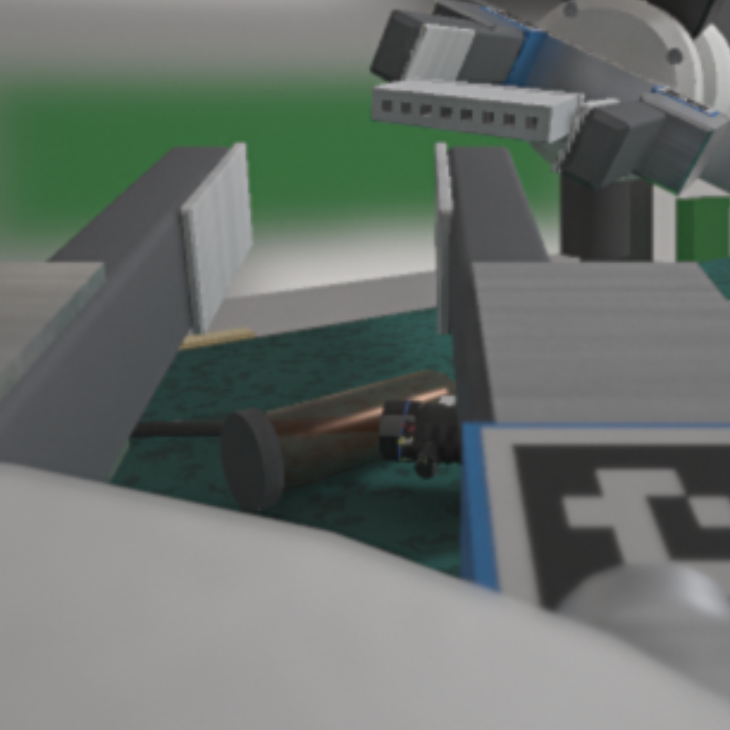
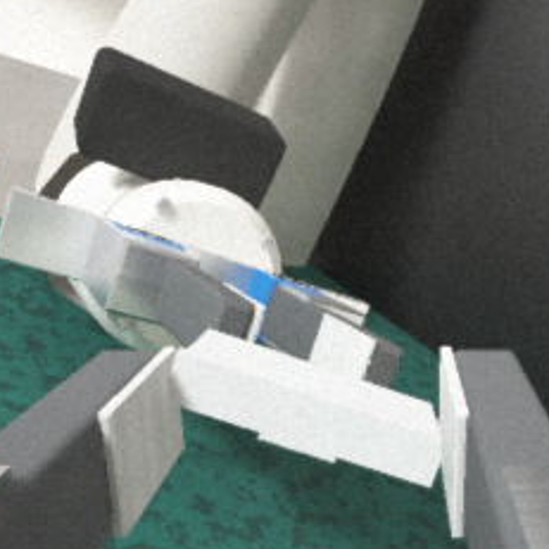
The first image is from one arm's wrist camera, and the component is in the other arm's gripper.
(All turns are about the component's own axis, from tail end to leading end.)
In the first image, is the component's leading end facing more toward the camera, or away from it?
toward

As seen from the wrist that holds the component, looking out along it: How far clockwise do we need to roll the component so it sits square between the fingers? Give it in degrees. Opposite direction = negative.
-19.7

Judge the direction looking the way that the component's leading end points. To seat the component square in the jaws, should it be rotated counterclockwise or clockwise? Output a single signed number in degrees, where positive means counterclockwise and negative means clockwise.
19.7
